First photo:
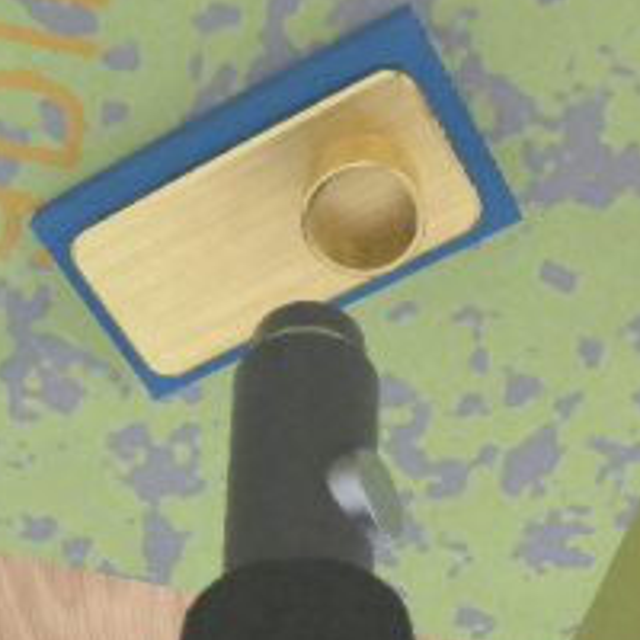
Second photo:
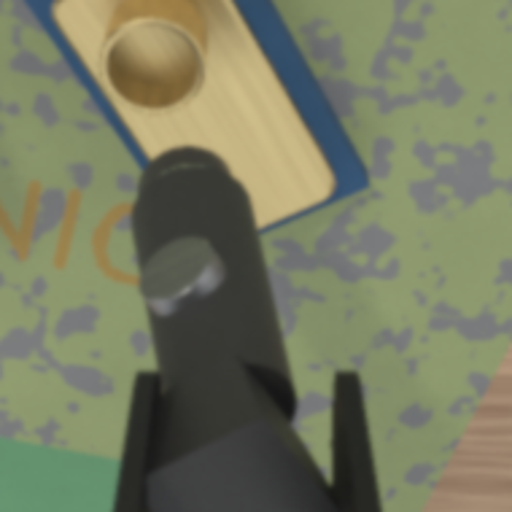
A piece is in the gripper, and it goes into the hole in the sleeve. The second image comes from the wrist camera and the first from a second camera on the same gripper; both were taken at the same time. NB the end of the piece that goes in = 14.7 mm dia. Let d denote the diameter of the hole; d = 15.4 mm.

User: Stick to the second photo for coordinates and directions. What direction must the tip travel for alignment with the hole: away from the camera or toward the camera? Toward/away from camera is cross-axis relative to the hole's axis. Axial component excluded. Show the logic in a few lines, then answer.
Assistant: The second photo: tip at (185, 184), hole at (152, 68)
The first photo: tip at (308, 343), hole at (364, 221)
Let g be the gap along the axis, d the offset away from the second photo's camera, and s the offset to the right in the second photo
s ≈ 7.6 mm
In the second photo it looks 16.5 mm out along the axis: 0.45 g + 0.89 d - 0.04 s = 16.5
In the first photo it looks 15.0 mm out along the axis: 0.4 g - 0.2 d + 0.89 s = 15.0
Solving: g = 24.0 mm, d = 6.8 mm
Answer: Toward

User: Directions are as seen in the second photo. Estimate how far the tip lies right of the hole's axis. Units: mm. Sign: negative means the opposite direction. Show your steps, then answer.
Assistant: Tip at (185, 184), hole at (152, 68)
Gap along the axis ≈ 23.7 mm
Pushed straight in, it lands at (192, 109)
Its miss has a component of 44.8 px right
Scale that way ≈ 5.9 px/mm
Offset = 44.8 / 5.9 = 7.6 mm
Answer: 7.6
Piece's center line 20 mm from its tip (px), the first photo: (303, 452)
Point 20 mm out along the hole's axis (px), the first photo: (369, 284)
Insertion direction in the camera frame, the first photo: [0.01, -0.52, 0.85]
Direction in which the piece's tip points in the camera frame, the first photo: [0.03, -0.65, 0.76]
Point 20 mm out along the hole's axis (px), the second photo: (142, 127)
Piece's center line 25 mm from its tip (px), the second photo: (206, 287)
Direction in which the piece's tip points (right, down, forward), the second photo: [-0.16, -0.55, 0.82]
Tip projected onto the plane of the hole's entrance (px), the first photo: (309, 263)
